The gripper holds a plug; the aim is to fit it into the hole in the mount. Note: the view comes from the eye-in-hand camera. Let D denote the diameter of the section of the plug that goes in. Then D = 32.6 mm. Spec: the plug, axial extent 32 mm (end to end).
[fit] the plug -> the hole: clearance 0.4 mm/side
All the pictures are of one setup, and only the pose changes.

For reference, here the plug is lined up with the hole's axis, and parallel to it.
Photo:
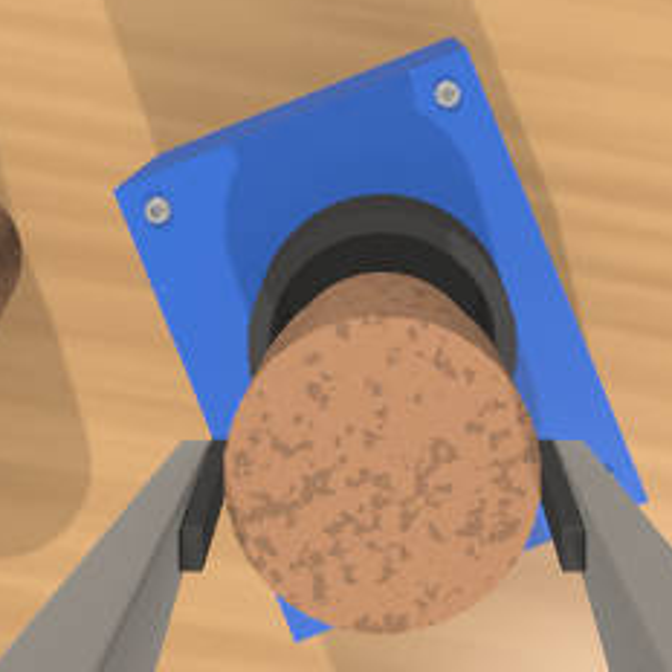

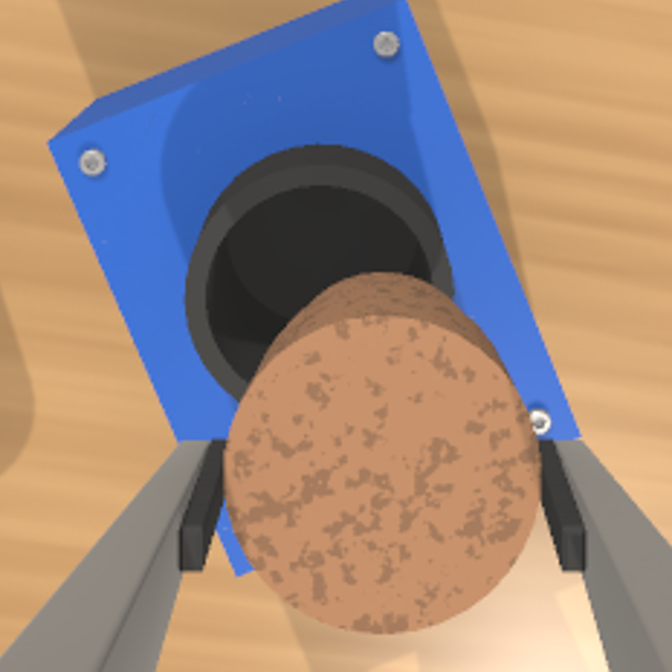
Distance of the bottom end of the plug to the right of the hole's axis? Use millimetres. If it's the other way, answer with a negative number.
8.5

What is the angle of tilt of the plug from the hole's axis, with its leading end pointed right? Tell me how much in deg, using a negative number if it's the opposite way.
2.2

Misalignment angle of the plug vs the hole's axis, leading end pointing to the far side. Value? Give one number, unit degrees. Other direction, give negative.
4.6

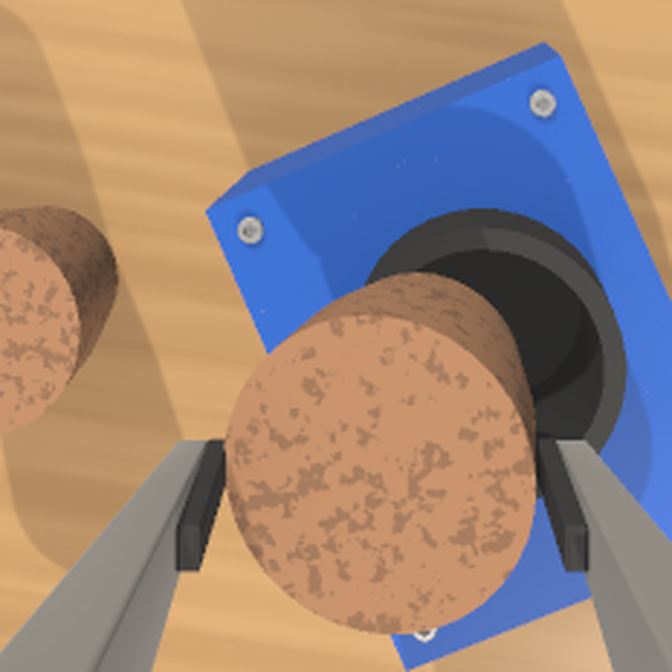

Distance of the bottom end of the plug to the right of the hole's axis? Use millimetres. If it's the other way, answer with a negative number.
-8.8

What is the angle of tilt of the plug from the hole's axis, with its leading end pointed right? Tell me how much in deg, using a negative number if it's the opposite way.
6.8

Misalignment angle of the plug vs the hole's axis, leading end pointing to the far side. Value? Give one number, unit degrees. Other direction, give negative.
-0.3

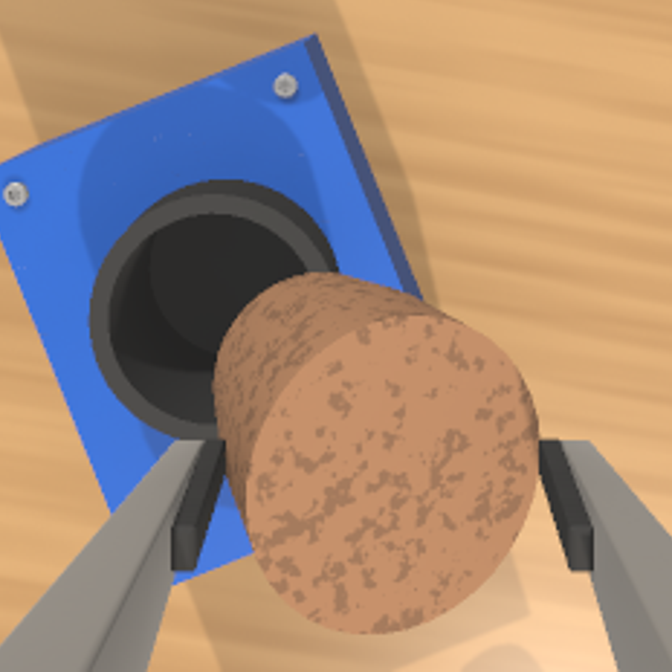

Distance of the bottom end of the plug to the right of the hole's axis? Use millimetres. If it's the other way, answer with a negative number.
16.2

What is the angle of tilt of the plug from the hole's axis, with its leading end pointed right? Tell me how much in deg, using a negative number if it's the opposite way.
-20.3

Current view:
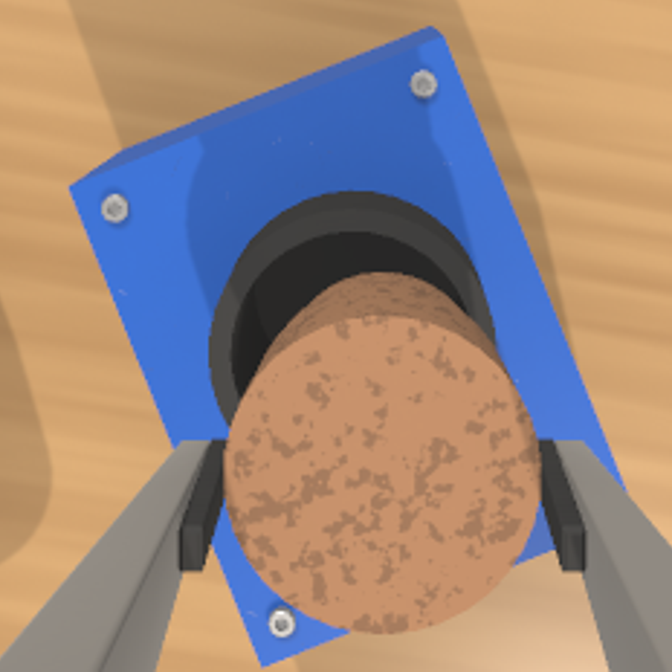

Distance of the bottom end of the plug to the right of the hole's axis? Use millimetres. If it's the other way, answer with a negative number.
4.1

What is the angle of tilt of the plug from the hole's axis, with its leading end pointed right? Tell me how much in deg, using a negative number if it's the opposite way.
0.4

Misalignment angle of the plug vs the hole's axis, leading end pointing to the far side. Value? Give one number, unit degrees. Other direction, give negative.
0.0

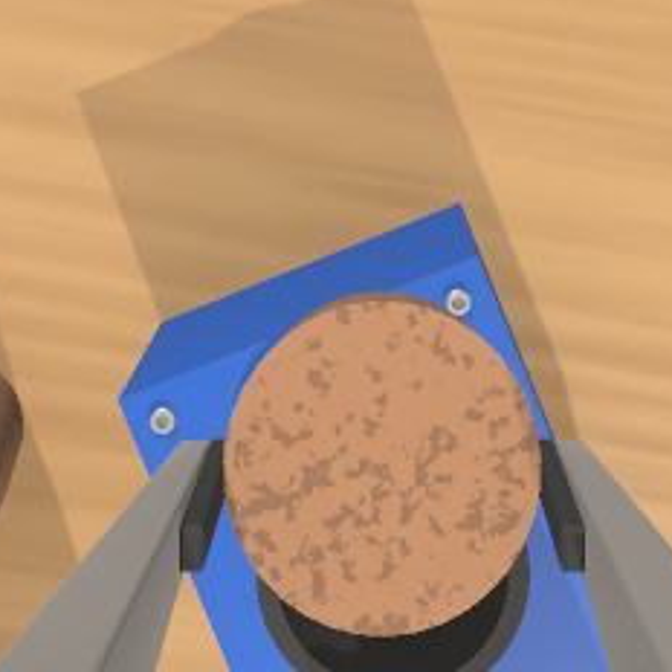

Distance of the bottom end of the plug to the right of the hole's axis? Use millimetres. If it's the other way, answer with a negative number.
-1.2

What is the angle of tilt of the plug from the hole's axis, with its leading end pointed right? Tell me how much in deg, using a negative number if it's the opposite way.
-0.3

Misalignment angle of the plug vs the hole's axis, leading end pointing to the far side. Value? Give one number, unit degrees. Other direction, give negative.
10.0
